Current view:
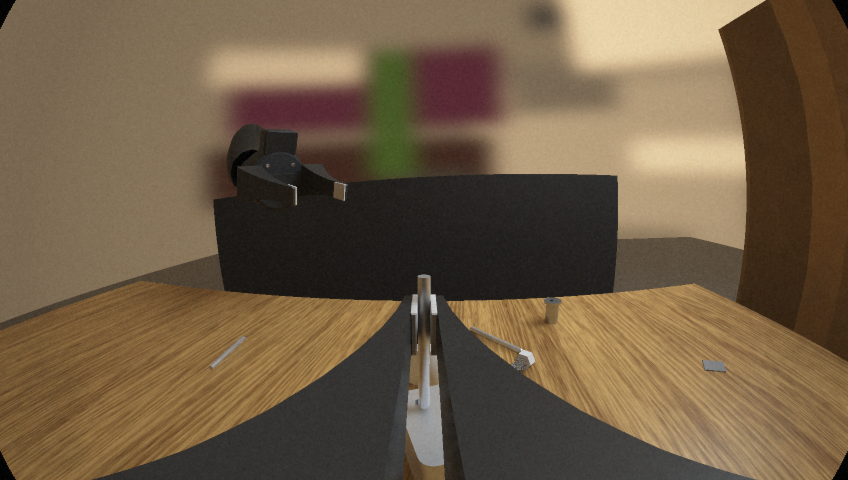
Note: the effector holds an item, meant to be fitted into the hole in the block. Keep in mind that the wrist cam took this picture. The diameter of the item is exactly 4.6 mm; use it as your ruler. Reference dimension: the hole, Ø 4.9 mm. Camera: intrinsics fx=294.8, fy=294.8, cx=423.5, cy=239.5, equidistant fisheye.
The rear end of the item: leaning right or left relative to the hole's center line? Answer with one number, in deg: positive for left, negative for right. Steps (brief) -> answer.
Tip at (423,408)
50 mm back along its center line: (423,305)
If it were straight, that would be at (417,305)
The difference has a component of 6.1 px right
At about 2.69 px/mm, that's 6.1 / 2.69 = 2.3 mm
Its rear end leans asin(2.3 / 50) = 3° that way, so its tip points left
Final answer: -3

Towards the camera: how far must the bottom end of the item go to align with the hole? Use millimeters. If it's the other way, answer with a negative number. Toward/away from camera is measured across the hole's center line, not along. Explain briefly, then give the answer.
Tip at (423,408), hole at (419,402)
Gap along the axis ≈ 0.2 mm
Pushed straight in, it lands at (424,408)
Its miss has a component of 6.6 px towards the camera
Scale that way ≈ 1.37 px/mm
Offset = 6.6 / 1.37 = 4.8 mm
Final answer: -4.8

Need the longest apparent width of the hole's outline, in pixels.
11 px

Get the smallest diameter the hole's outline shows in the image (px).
6 px

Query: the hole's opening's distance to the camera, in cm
14.0 cm

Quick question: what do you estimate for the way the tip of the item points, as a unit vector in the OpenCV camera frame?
[0.00, 0.99, 0.15]

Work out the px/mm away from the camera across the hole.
1.3
